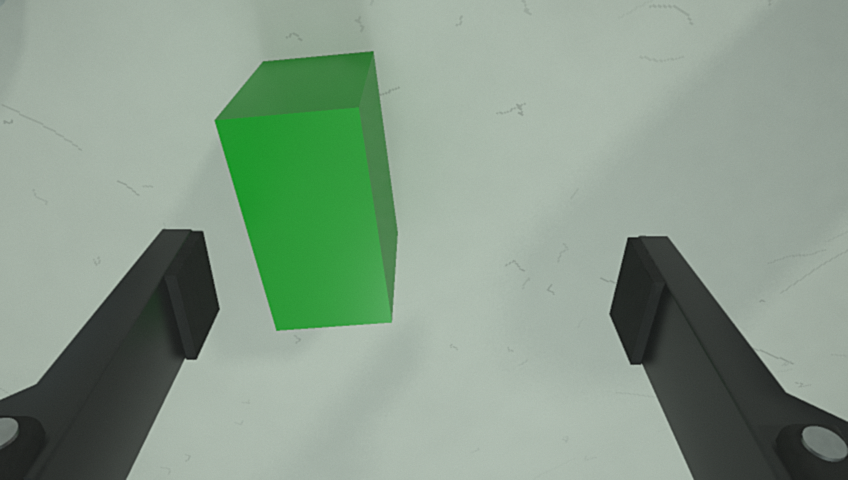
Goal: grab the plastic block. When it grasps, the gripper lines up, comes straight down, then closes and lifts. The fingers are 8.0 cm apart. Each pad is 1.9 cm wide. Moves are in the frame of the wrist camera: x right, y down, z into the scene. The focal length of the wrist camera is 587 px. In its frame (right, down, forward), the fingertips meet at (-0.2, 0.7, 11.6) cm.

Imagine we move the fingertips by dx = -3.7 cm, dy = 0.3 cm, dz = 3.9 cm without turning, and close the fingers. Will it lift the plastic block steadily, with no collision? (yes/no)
yes
